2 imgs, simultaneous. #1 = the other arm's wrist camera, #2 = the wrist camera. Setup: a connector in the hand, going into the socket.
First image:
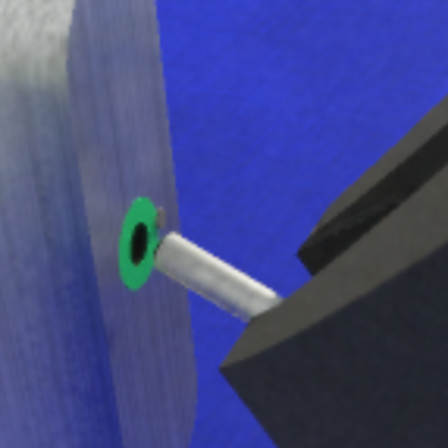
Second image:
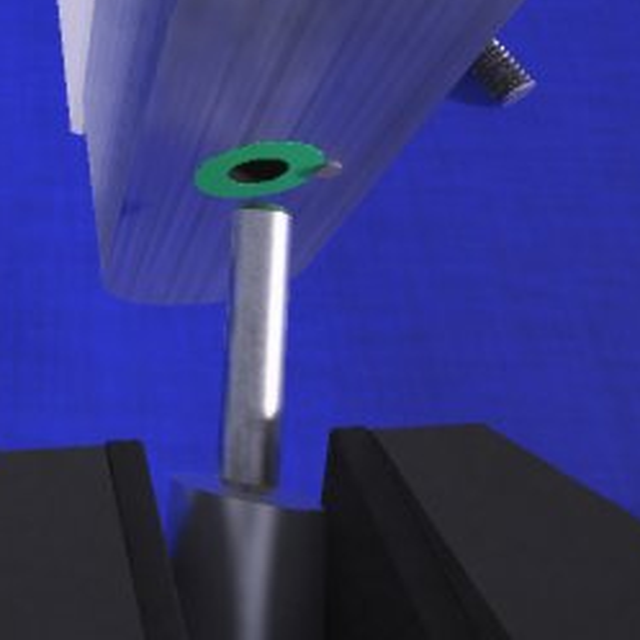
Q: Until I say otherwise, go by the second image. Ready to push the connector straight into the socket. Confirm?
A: Not yet. Swing the connector's back end 16° to the right and 12° nearer to the camera, pivoting on its leading end. Then push it straight in.
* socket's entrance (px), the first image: (138, 243)
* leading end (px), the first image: (161, 248)
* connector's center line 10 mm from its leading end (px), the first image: (240, 295)
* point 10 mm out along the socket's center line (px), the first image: (228, 257)
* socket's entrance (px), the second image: (257, 171)
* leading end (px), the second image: (263, 205)
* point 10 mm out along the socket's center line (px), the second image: (289, 311)
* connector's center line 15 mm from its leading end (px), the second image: (249, 438)
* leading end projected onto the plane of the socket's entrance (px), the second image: (255, 171)
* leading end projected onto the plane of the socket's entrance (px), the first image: (137, 244)

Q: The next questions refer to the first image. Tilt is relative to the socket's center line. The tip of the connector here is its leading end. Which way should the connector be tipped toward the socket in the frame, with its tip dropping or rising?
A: dropping

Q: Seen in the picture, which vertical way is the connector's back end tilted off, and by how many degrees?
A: Down, 20°
